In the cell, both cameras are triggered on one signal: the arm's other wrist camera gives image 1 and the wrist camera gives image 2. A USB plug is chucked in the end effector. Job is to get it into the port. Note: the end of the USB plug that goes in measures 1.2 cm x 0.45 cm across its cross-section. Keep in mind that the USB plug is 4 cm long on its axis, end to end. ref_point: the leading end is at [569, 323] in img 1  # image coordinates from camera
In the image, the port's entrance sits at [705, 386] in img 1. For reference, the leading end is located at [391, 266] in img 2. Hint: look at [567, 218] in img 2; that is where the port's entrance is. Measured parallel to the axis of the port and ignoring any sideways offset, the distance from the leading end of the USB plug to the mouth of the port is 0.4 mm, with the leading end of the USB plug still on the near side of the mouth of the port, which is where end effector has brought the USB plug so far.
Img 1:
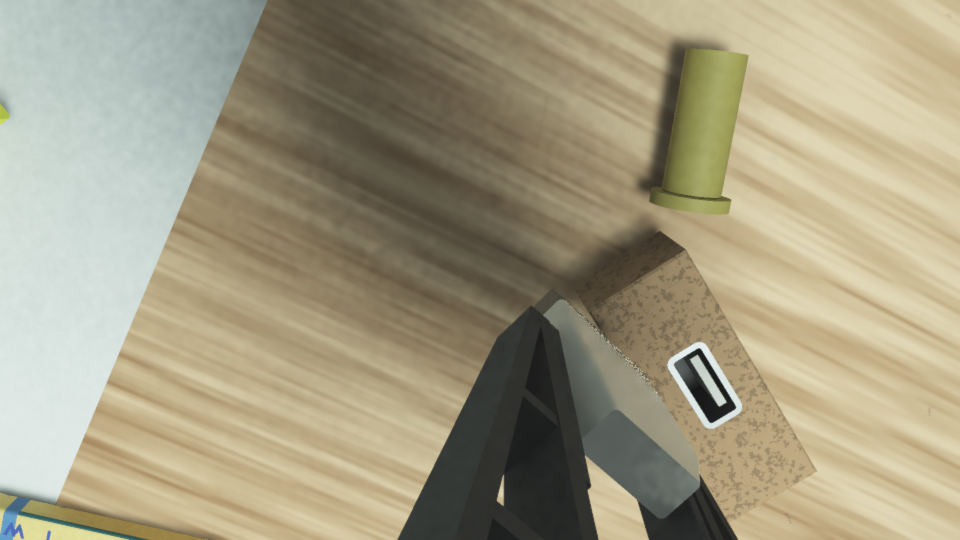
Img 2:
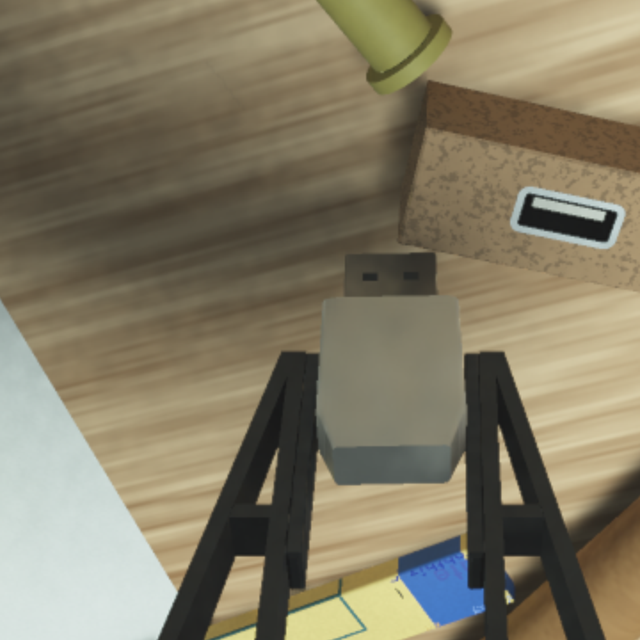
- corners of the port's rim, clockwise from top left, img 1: [672, 363], [699, 346], [737, 408], [710, 424]
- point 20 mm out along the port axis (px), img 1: [757, 447]
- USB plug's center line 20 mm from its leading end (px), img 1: [597, 380]
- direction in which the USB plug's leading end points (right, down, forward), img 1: [-0.06, -0.29, 0.96]
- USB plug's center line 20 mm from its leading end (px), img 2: [391, 357]
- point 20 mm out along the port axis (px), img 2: [579, 304]
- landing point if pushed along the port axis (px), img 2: [391, 264]
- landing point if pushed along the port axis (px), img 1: [569, 322]
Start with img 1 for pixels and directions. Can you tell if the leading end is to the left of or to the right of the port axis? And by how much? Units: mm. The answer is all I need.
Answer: 21.7 mm left
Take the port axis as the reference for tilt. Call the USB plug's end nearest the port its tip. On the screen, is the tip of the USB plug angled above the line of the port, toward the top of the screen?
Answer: Yes
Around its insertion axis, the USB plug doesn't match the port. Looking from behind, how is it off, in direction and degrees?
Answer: Counter-clockwise by 13°
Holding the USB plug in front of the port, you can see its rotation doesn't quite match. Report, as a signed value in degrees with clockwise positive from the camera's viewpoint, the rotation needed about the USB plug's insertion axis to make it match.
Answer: +13 degrees
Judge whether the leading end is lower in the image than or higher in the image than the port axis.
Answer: higher
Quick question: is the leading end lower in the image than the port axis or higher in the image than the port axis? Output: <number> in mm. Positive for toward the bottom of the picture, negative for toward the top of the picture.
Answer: -10.8
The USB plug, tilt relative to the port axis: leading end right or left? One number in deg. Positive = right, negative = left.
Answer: -1
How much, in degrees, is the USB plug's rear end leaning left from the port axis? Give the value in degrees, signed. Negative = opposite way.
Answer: -1
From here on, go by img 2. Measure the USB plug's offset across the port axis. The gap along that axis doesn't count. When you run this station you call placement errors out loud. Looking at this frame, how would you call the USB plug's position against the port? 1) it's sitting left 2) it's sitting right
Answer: 1
